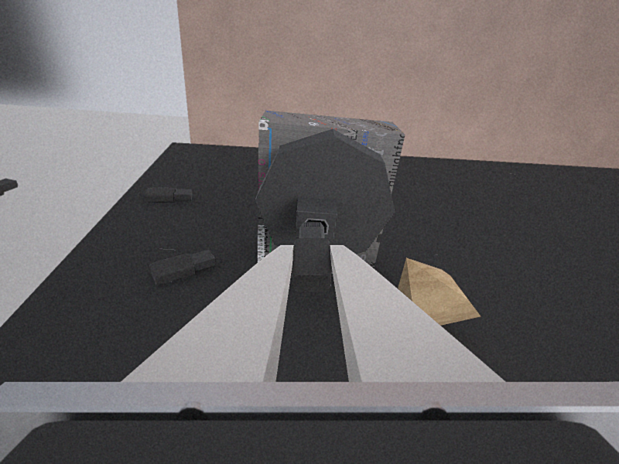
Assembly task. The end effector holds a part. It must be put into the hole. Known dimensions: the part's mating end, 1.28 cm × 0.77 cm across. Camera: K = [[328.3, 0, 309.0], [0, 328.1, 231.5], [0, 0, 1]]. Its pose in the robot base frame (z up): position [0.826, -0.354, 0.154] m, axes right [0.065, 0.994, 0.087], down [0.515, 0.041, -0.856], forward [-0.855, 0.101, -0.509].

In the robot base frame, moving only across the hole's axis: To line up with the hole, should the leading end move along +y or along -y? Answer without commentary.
+y

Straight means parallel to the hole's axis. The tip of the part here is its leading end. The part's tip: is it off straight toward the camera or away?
Toward, by 4°.

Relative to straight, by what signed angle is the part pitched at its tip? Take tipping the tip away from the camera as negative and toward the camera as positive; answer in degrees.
+4°

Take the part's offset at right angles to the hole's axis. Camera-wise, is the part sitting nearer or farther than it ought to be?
nearer

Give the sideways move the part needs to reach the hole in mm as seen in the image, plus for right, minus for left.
+2.1 mm

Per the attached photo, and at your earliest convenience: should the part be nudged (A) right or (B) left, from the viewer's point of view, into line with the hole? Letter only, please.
A

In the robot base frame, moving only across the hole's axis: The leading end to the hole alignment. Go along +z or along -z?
-z

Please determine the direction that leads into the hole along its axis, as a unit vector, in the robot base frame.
[-1.00, 0.06, 0.00]

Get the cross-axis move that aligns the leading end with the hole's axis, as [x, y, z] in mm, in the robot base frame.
[0.2, 2.8, -6.2]

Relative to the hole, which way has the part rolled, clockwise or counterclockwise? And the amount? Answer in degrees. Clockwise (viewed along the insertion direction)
5 degrees counterclockwise

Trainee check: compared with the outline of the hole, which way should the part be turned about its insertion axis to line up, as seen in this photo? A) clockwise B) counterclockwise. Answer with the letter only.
A

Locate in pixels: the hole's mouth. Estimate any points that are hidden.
(315, 226)

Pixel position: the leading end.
(311, 228)

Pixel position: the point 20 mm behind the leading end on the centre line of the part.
(311, 251)

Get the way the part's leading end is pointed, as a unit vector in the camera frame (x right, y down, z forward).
[0.01, -0.57, 0.82]

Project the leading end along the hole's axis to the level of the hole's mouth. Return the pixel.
(311, 216)

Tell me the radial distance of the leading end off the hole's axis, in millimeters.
6.8
